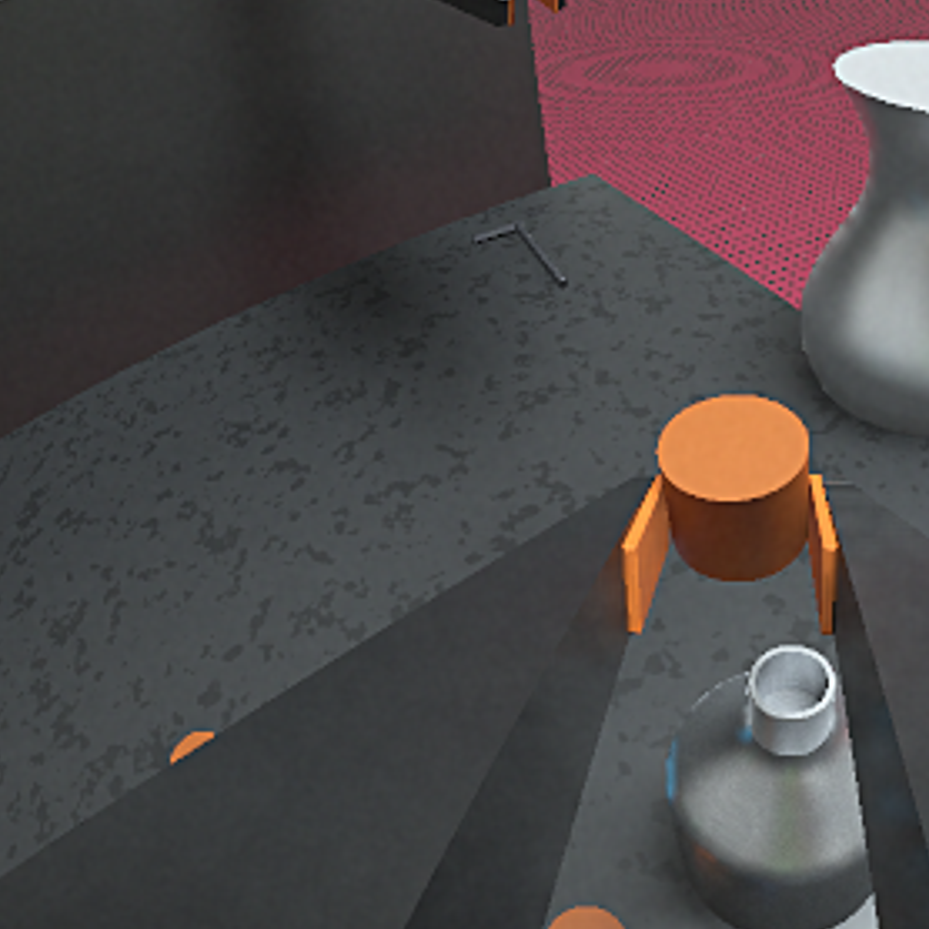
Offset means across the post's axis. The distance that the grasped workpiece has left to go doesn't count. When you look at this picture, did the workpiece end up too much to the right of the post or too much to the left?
left
